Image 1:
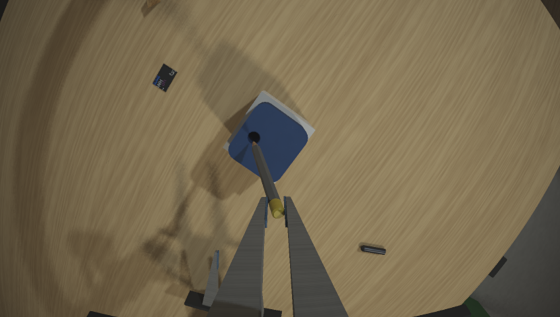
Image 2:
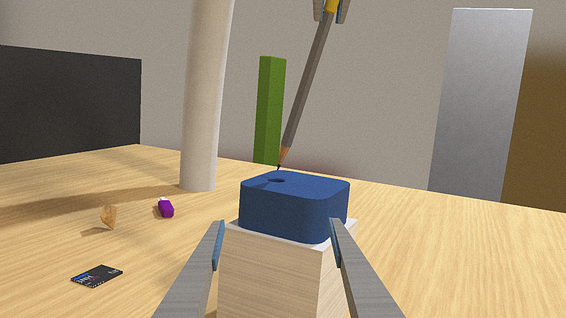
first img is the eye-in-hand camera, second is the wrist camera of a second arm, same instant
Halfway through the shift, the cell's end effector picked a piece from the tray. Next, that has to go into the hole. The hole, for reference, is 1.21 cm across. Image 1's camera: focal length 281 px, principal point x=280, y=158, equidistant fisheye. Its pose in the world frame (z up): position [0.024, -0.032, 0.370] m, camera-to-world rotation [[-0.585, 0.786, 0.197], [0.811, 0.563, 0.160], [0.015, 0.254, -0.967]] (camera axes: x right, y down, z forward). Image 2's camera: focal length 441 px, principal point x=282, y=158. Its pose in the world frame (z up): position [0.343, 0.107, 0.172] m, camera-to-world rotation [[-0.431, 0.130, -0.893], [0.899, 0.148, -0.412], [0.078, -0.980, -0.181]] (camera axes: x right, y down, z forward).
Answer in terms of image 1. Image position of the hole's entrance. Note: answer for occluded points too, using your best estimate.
x=253, y=137

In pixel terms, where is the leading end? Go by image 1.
x=253, y=141

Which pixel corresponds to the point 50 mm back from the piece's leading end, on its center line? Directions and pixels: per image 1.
x=261, y=163

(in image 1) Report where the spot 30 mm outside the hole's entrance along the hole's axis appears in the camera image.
x=250, y=144

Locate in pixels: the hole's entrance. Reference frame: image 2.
x=275, y=180

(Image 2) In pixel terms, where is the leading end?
x=277, y=170

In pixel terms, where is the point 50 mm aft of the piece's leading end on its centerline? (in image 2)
x=300, y=100

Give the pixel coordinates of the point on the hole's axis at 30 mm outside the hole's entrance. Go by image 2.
x=279, y=136

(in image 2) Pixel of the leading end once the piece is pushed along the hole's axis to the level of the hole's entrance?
x=276, y=180

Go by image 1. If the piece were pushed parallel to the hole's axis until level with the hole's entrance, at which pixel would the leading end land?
x=253, y=139

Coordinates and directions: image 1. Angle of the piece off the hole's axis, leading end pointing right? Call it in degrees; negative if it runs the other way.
-11

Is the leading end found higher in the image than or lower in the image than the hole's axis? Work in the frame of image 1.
lower

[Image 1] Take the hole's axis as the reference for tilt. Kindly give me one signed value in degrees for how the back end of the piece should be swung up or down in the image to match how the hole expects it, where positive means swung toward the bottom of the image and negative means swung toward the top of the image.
-10°

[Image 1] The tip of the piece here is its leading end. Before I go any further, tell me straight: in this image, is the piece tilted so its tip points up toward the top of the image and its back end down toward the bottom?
Yes
